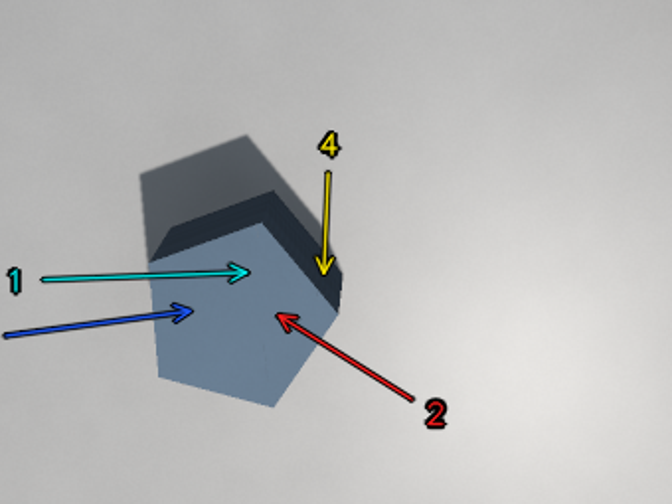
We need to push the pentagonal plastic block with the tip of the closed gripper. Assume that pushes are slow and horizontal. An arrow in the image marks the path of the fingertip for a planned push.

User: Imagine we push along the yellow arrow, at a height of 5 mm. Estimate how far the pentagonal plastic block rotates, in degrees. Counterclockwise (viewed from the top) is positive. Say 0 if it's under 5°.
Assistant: -18

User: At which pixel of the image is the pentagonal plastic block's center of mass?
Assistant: (243, 296)

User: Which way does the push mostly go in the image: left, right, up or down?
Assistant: down

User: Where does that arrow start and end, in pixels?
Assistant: From (328, 172) to (323, 273)
